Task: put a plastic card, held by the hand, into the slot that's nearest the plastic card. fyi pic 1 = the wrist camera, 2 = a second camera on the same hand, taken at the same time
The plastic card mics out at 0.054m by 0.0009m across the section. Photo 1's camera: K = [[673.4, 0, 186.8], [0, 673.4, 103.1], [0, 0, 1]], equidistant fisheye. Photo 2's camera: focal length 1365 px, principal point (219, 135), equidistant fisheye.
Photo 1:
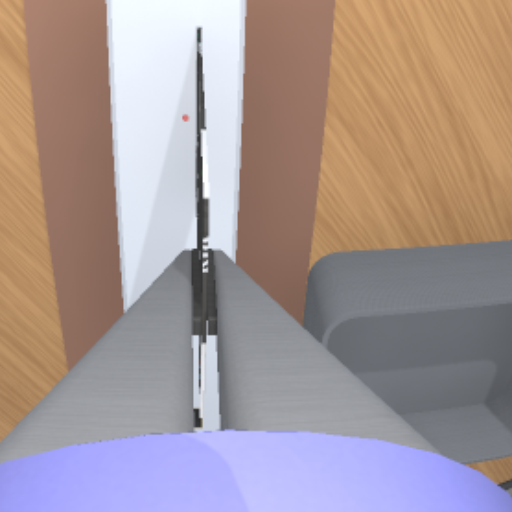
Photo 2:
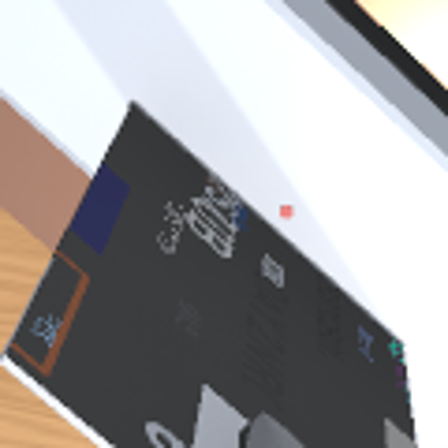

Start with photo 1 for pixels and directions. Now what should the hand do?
It's lined up and straight, so push it straight in.
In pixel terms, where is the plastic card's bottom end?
(198, 117)
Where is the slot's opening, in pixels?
(198, 117)
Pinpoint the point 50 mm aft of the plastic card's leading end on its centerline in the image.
(201, 214)
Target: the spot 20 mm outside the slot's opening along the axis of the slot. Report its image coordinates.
(199, 150)
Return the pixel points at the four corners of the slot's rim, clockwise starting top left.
(196, 31), (201, 31), (199, 194), (195, 194)
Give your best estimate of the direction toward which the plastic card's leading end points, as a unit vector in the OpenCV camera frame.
[0.00, -0.41, 0.91]
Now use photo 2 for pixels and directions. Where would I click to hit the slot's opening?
(269, 228)
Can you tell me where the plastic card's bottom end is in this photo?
(269, 229)
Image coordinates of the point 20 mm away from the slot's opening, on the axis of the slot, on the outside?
(264, 279)
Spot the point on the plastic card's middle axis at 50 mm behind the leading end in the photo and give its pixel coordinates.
(255, 379)
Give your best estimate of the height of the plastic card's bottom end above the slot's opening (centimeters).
0.0 cm
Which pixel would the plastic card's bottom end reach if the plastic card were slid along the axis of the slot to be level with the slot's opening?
(270, 229)
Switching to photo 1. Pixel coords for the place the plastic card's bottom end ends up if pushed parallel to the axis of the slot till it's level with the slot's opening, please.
(198, 117)
